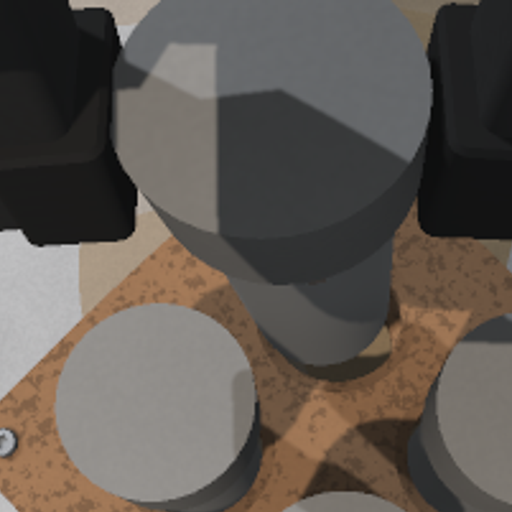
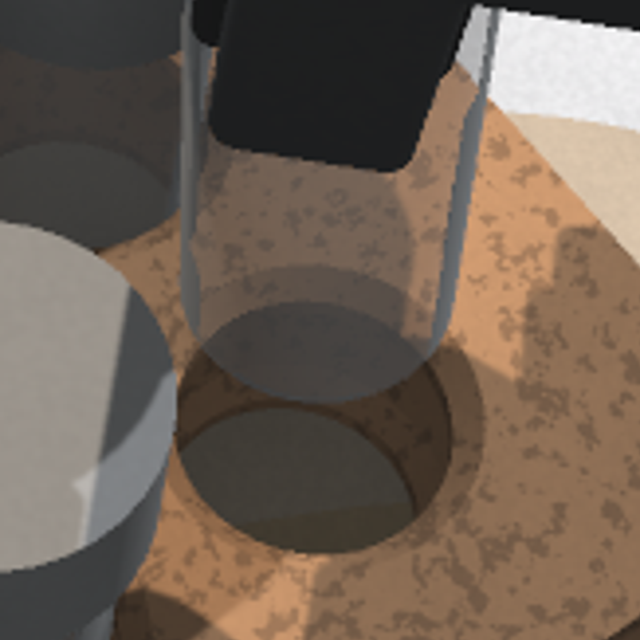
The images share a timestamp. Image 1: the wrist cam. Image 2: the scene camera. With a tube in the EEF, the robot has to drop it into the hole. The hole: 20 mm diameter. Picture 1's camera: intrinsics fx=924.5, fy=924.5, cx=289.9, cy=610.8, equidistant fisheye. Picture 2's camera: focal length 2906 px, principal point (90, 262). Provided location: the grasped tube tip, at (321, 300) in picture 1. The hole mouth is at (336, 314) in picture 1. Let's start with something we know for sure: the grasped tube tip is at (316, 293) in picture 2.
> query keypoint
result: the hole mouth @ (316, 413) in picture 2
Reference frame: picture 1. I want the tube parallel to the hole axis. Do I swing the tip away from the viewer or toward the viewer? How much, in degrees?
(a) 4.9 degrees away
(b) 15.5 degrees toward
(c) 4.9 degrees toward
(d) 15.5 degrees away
c
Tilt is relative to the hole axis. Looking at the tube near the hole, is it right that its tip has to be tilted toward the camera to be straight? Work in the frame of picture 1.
Yes
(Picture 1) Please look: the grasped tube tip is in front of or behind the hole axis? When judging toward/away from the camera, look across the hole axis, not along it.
in front
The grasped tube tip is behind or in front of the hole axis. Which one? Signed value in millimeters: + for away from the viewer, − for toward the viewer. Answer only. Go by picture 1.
-2
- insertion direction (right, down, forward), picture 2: [-0.05, 0.48, 0.87]
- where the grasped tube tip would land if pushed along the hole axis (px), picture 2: (295, 378)
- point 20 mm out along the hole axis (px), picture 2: (352, 277)
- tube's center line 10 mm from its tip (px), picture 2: (323, 208)
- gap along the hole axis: 13 mm
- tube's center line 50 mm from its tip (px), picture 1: (287, 168)
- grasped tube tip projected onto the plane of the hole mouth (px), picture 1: (319, 326)
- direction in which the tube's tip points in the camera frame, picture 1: [0.09, -0.11, 0.99]
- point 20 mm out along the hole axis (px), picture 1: (341, 270)
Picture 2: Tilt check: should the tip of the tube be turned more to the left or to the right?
left
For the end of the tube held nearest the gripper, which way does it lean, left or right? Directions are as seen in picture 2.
left
